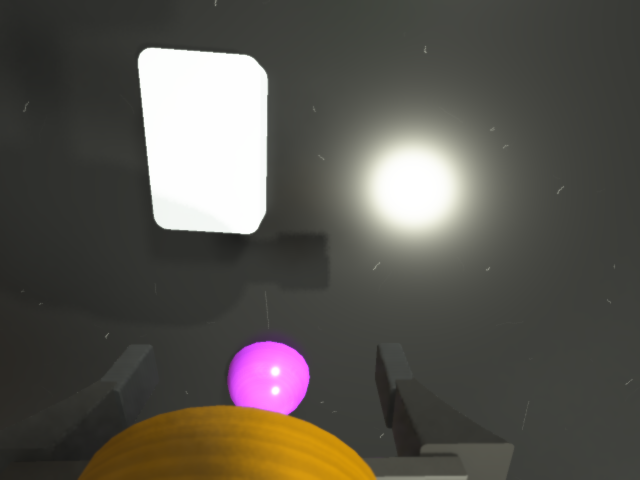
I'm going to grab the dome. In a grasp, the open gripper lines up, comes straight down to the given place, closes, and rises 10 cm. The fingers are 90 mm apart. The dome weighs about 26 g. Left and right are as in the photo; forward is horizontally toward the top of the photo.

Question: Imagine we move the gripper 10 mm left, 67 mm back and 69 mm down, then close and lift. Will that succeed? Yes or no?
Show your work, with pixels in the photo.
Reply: Open fingertips: [203, 375] and [337, 374]
Their height above the table: 2 mm
Way in: clear.
The fingers overlap it by 25 mm from their tips.
Width at the pads: 54 mm
Once gripped, the pads press on it about 5° from head-on.
Weight: about 26 g
Center of mass: [267, 386], 2 mm horizontally from the middle of where it's gripped
The pads can hold that.
Answer: Yes
